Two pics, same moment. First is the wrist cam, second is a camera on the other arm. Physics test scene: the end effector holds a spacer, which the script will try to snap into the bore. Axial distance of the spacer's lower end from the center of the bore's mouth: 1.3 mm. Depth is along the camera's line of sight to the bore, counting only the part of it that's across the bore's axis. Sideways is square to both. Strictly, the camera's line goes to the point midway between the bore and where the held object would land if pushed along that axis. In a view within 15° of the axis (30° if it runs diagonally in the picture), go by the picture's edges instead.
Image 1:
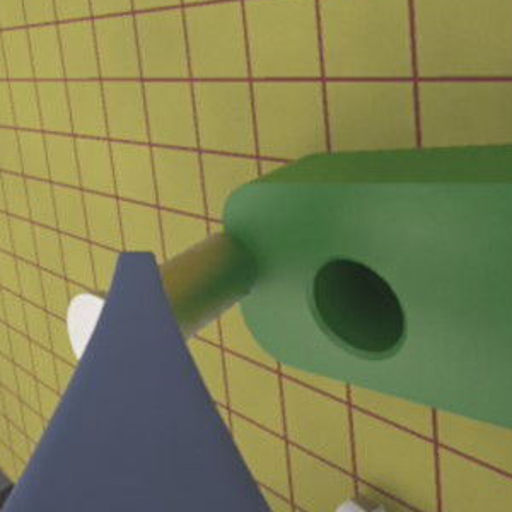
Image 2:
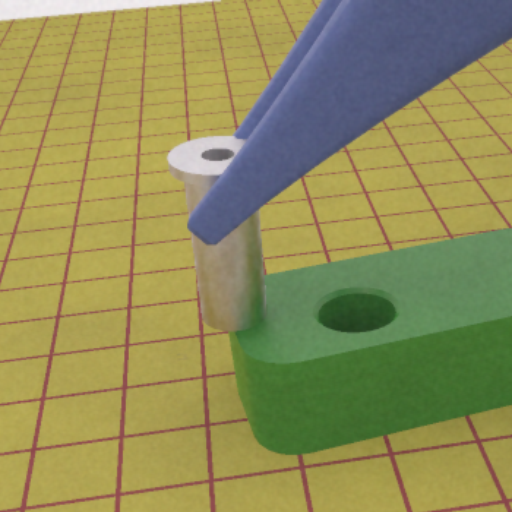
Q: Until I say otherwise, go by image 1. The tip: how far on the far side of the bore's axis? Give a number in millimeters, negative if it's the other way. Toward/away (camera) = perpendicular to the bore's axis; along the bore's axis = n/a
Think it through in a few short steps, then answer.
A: Image 1: tip at (229, 263), bore at (352, 308)
Image 2: tip at (234, 313), bore at (356, 309)
Let g be the gap along the axis, d the offset away from image 1's camera, and s the offset downward in image 1
s ≈ -17.2 mm
In image 1 it looks 11.8 mm out along the axis: 0.65 g + 0.75 d + 0.1 s = 11.8
In image 2 it looks 0.4 mm out along the axis: 0.86 g - 0.39 d - 0.34 s = 0.4
Solving: g = 1.3 mm, d = 16.9 mm
So: 16.9

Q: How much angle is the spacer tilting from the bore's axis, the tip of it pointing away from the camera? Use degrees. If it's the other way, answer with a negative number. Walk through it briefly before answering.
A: If it were straight, the spacer would be seen about 47° from end-on
It's seen about 46° from end-on
Its tail end leans 47 - 46 = 1° nearer to the camera, so its tip points further from the camera
So: 1

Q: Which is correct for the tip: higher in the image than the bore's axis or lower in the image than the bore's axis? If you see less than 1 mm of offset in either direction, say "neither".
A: higher
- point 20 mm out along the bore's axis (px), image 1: (281, 369)
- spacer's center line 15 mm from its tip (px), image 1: (177, 298)
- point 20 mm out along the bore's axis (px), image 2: (352, 215)
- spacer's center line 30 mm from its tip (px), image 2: (219, 166)
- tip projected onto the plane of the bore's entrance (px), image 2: (235, 319)
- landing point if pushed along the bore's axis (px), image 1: (234, 261)
